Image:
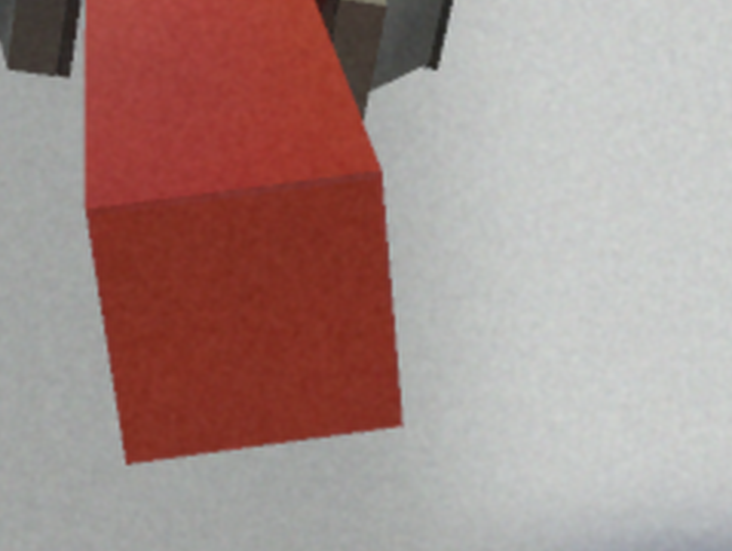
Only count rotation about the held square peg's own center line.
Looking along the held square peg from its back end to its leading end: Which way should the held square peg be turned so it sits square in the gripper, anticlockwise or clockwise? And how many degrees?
Anticlockwise, 16 degrees

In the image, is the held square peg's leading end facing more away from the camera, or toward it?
Toward
